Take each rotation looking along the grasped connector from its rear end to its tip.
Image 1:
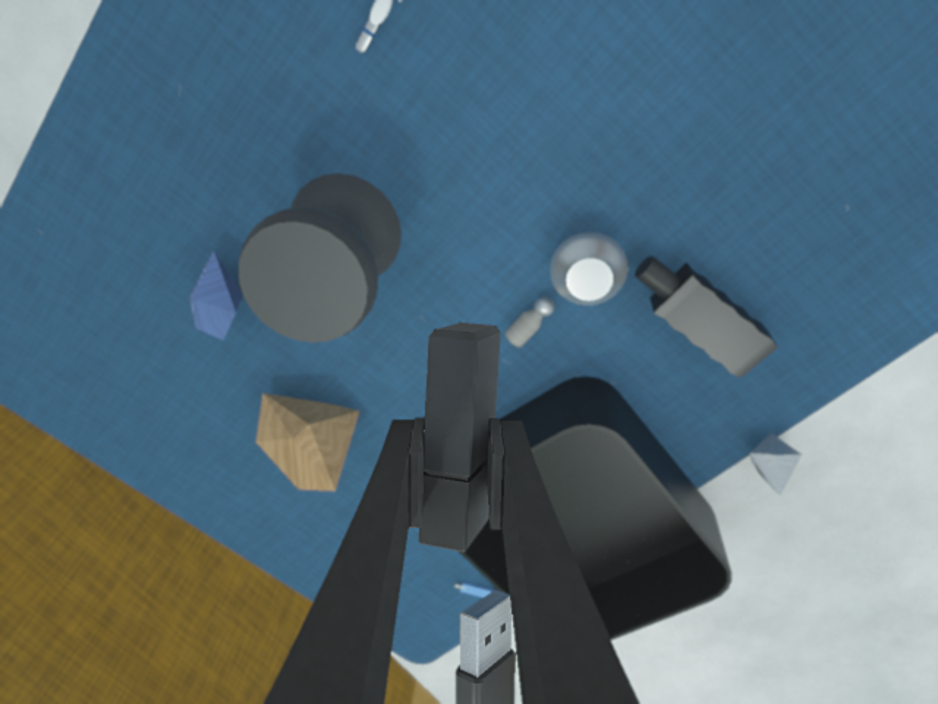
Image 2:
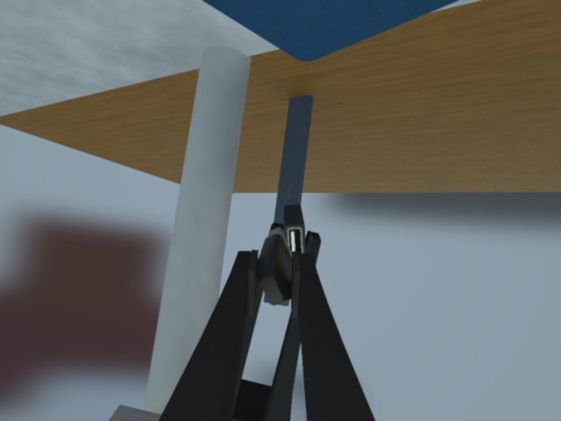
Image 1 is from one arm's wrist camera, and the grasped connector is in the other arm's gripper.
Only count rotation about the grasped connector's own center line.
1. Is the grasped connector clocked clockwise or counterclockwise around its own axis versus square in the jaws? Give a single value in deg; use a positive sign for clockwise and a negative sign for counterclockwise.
-26
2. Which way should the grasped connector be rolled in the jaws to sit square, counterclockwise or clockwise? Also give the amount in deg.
26° clockwise
